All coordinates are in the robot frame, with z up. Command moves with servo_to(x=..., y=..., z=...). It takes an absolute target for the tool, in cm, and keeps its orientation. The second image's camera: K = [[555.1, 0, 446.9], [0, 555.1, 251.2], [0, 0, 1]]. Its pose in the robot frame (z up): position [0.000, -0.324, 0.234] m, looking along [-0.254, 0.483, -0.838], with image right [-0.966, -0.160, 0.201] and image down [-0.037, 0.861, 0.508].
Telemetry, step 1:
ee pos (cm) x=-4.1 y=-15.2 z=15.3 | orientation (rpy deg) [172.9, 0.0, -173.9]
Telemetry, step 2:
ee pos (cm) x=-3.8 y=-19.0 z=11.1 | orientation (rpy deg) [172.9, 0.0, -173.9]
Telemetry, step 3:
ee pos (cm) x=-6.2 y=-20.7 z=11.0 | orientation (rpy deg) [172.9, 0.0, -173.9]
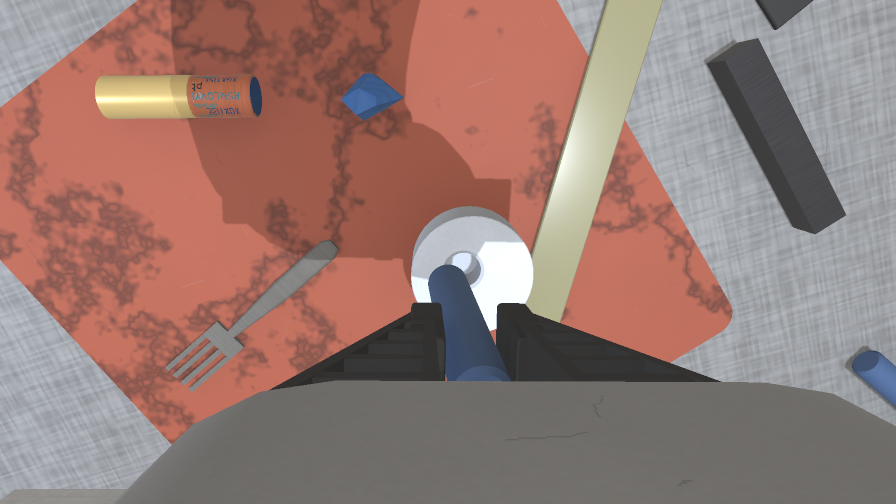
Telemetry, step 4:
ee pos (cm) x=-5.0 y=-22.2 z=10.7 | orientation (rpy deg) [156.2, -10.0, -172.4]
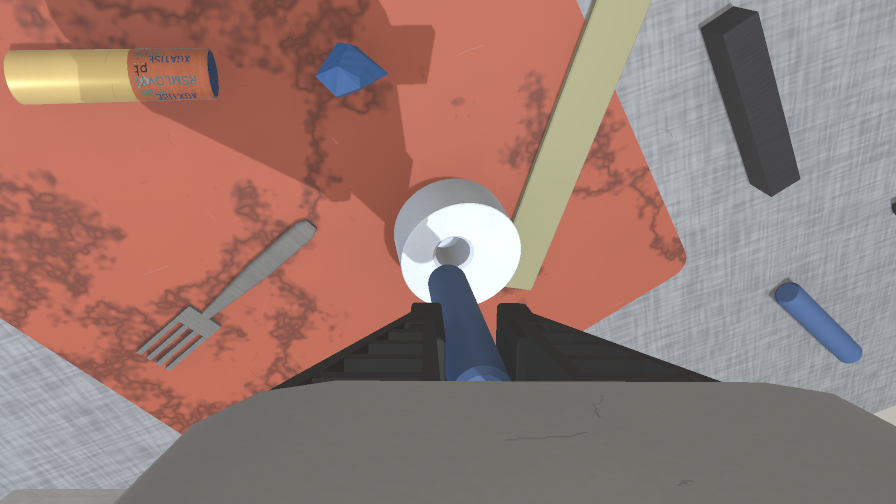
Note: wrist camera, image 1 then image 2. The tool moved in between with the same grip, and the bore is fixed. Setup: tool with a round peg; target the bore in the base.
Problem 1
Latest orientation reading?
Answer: [156.2, -10.0, -172.4]

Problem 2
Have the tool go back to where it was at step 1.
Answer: servo_to(x=-4.1, y=-15.2, z=15.3)

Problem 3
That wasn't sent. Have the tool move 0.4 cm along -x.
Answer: servo_to(x=-5.4, y=-22.2, z=10.7)
